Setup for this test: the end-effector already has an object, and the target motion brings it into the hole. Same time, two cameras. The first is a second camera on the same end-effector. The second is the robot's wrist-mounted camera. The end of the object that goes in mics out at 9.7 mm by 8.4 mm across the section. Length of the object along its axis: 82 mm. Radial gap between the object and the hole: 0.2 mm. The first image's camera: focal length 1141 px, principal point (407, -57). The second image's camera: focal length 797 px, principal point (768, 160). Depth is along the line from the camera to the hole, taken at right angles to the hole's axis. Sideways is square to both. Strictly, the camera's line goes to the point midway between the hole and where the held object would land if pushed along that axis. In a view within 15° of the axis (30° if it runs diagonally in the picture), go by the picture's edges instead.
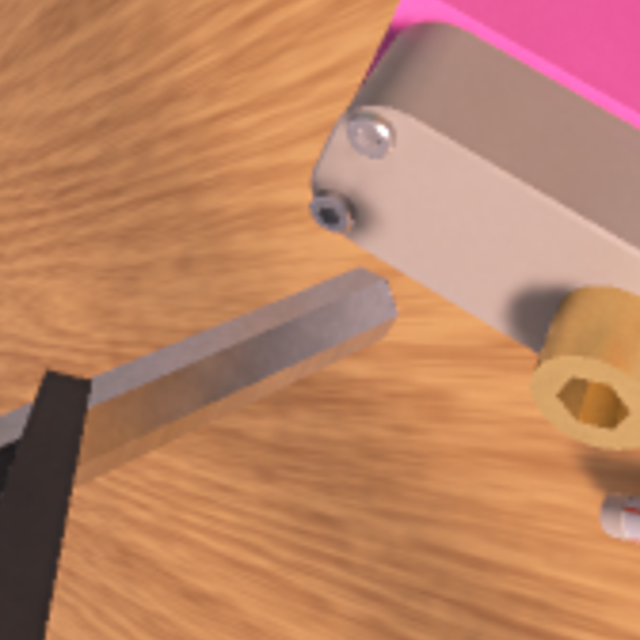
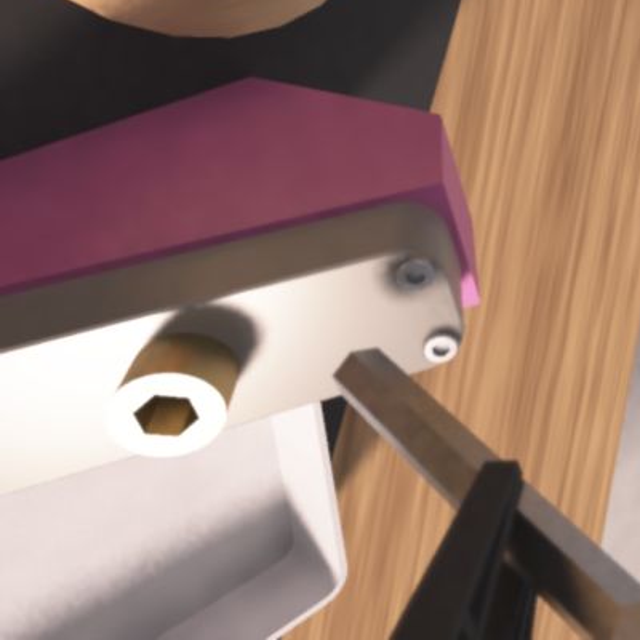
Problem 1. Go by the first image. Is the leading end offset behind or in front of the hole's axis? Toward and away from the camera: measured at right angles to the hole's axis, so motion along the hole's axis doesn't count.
In front

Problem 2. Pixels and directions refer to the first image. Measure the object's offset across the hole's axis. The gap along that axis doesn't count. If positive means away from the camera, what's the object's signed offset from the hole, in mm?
-3.9 mm

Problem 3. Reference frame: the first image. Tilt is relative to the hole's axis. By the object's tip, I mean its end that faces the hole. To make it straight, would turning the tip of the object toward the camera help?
Yes

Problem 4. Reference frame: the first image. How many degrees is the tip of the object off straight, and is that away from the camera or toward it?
11°, away from the camera

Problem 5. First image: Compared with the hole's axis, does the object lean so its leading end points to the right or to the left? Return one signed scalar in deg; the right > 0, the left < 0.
27

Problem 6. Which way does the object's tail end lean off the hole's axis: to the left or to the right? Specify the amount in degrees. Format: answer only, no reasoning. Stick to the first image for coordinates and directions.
Left, 27 degrees

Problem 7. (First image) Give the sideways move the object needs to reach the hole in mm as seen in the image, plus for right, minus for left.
+30.8 mm
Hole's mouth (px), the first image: (593, 403)
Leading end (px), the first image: (375, 300)
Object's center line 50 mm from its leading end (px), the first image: (14, 463)
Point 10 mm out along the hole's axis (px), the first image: (572, 468)
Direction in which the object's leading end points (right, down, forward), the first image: [0.70, -0.11, 0.70]
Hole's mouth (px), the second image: (166, 415)
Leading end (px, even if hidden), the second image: (358, 369)
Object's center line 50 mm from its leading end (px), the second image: (524, 528)
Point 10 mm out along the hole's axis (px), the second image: (149, 456)
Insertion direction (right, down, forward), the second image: [-0.36, -0.38, 0.85]
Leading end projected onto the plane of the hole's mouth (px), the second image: (359, 357)
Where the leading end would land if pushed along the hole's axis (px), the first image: (386, 281)

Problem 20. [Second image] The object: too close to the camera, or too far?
Too close
